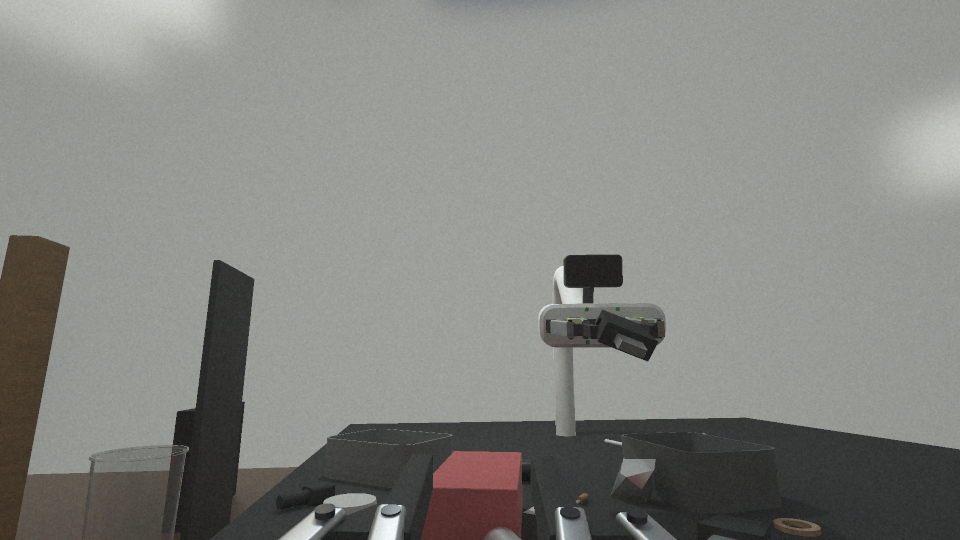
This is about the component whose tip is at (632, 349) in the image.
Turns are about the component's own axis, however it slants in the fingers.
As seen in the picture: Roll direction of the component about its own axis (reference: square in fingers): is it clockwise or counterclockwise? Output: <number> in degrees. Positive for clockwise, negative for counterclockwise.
23
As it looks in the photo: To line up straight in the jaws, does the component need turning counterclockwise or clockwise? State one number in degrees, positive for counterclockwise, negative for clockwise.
23
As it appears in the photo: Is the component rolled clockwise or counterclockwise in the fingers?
clockwise
